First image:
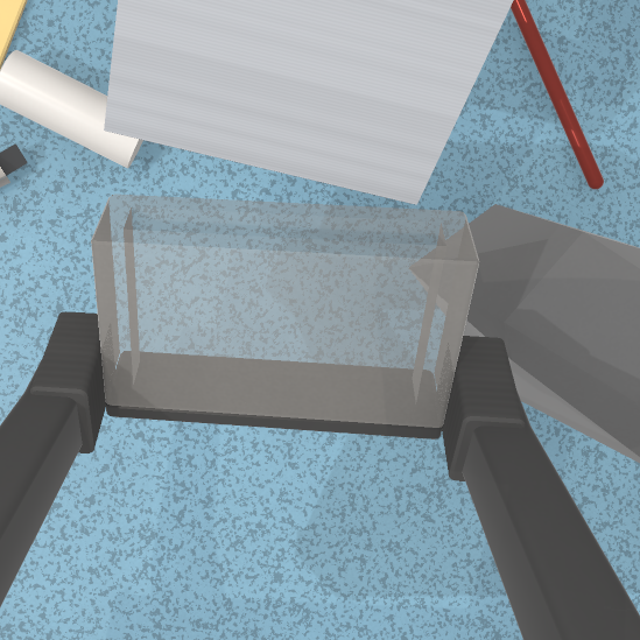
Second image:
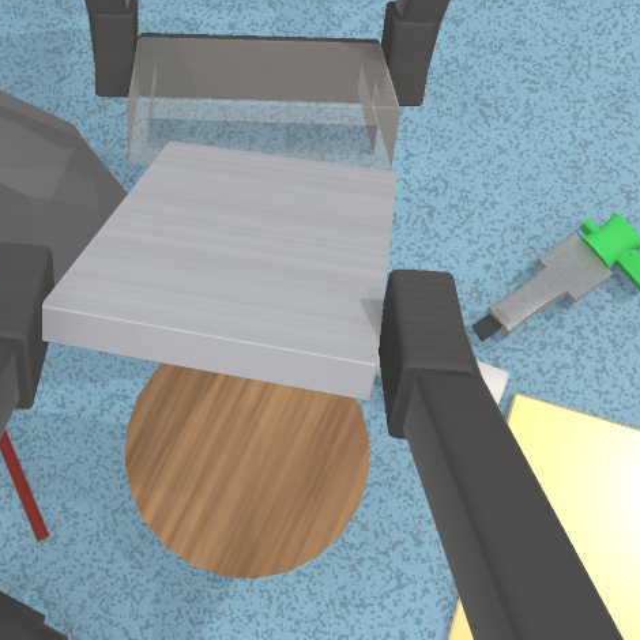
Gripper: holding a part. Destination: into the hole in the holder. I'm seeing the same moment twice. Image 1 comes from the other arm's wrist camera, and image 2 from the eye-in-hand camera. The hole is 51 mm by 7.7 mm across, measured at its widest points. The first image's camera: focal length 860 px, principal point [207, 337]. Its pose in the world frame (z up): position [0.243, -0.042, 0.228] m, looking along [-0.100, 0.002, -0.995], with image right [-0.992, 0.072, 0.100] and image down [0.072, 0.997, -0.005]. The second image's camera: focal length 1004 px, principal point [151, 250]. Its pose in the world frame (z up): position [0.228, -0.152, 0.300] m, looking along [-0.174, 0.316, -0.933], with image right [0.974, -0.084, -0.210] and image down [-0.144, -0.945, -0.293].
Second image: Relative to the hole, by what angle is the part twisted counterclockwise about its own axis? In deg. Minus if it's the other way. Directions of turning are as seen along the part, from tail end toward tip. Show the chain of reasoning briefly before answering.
Across its tip, its midline runs from [168, 153] to [395, 185]
Matched to the hole, that would run from [168, 156] to [395, 183]
So it's rolled about 1° clockwise
Answer: -1

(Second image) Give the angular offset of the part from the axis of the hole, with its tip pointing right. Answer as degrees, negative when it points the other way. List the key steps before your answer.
Tip at [279, 169]
50 mm back along its center line: [239, 263]
If it were straight, that would be at [292, 315]
The difference has a component of 48.7 px left
At about 5.77 px/mm, that's 48.7 / 5.77 = 8.4 mm
Its tail end leans asin(8.4 / 50) = 10° that way, so its tip points right
Answer: 10

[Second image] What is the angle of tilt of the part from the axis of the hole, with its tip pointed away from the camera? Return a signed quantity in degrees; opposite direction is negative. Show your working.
Tip at [279, 169]
50 mm back along its center line: [239, 263]
If it were straight, that would be at [292, 315]
The difference has a component of 49.3 px towards the camera
At about 4.53 px/mm, that's 49.3 / 4.53 = 10.9 mm
Its tail end leans asin(10.9 / 50) = 13° that way, so its tip points away from the camera
Answer: 13

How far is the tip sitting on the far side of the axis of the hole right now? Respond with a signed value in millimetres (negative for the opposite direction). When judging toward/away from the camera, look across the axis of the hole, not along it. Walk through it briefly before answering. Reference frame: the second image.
The second image: tip at [279, 169], hole at [261, 137]
The first image: tip at [263, 157], hole at [283, 225]
Let g be the gap along the axis, d the offset away from the second image's camera, and s the offset to the right in the second image
s ≈ 3.5 mm
In the second image it looks 7.2 mm out along the axis: 0.49 g + 0.87 d - 0.01 s = 7.2
In the first image it looks 10.4 mm out along the axis: 0.87 g + 0.48 d - 0.07 s = 10.4
Solving: g = 11.1 mm, d = 2.1 mm
Answer: 2.1

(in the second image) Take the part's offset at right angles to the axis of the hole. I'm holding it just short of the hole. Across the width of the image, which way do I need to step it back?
To the left.

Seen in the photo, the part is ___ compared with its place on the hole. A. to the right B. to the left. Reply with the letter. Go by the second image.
A

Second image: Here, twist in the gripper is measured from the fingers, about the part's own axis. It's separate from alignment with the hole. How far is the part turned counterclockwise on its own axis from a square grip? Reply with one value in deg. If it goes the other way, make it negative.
-1
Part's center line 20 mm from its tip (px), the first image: [295, 41]
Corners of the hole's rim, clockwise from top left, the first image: [131, 206], [441, 222], [446, 246], [123, 229]
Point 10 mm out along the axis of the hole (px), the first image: [286, 168]
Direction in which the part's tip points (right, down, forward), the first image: [-0.18, 0.65, 0.74]
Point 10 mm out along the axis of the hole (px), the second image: [262, 159]
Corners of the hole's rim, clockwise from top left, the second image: [147, 118], [377, 125], [373, 155], [147, 148]
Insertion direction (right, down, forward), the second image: [0.06, -0.58, 0.81]
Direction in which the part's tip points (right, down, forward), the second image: [0.25, -0.40, 0.88]
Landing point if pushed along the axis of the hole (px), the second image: [277, 144]
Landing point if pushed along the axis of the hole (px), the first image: [260, 219]

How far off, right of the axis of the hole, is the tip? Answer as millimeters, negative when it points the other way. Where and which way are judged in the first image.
-3.7
